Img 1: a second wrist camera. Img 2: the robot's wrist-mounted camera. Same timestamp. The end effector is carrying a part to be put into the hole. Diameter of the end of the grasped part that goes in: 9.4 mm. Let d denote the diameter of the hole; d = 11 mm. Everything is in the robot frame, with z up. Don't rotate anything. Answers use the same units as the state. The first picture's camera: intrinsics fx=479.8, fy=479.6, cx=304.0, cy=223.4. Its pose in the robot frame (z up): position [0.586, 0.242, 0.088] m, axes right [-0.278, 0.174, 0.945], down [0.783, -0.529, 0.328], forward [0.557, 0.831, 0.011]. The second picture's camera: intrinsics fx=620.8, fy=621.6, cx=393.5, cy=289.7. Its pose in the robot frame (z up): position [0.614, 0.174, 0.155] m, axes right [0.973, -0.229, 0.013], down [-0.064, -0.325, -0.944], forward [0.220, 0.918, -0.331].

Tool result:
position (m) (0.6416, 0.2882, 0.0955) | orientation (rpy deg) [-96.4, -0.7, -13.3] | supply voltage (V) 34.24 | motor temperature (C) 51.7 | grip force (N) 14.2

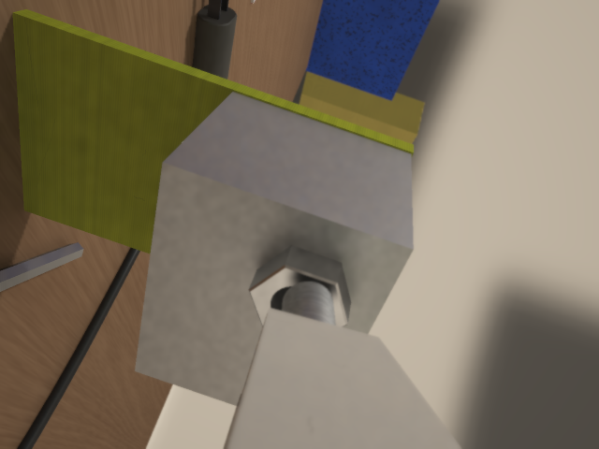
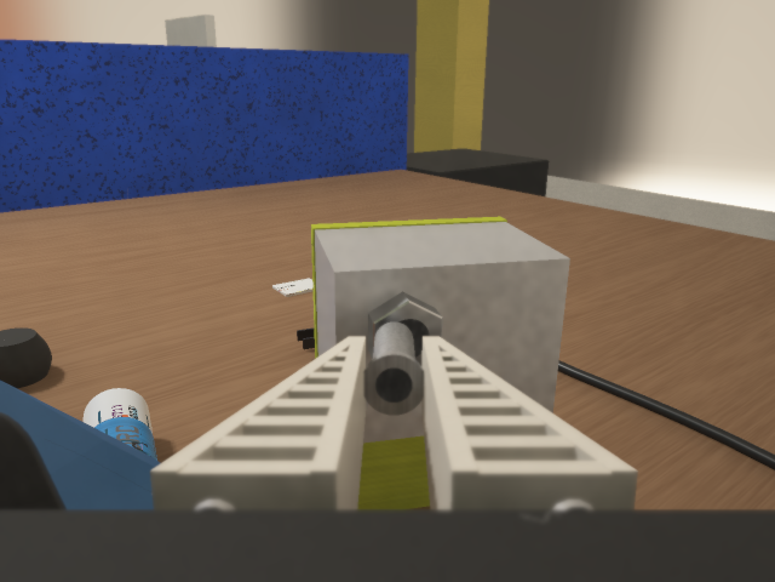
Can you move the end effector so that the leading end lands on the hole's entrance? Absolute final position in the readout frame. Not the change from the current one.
(0.6459, 0.2908, 0.0943)
